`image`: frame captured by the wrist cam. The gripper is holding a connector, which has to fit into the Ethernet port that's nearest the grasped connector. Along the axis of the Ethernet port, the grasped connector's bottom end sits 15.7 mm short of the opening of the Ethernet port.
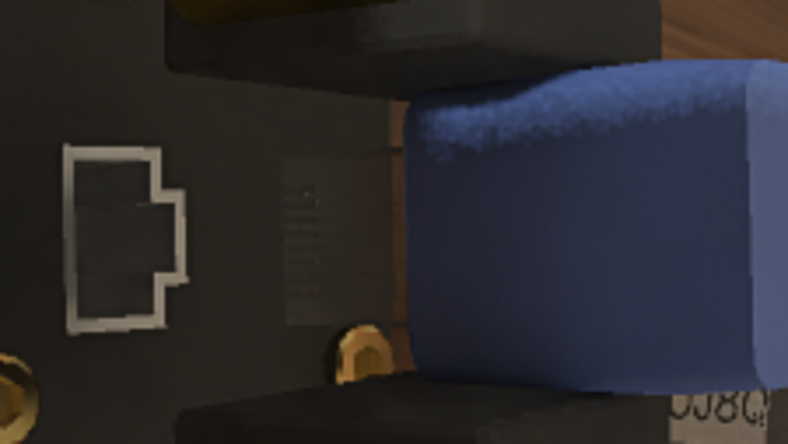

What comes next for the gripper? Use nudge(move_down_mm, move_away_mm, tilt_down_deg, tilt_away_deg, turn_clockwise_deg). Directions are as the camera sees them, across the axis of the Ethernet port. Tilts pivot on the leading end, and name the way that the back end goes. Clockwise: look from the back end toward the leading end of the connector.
nudge(-0.7, -7.1, 0, 0, 0)
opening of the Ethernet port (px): (114, 238)
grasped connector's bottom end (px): (316, 240)
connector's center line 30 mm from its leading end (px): (658, 228)
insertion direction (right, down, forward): [-0.76, 0.02, 0.64]
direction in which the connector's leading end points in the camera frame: [-0.76, 0.02, 0.64]
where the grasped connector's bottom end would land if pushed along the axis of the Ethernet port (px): (188, 245)
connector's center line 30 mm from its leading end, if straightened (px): (658, 228)
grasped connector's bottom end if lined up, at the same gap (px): (237, 233)
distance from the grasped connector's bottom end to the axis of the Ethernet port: 0.007 m
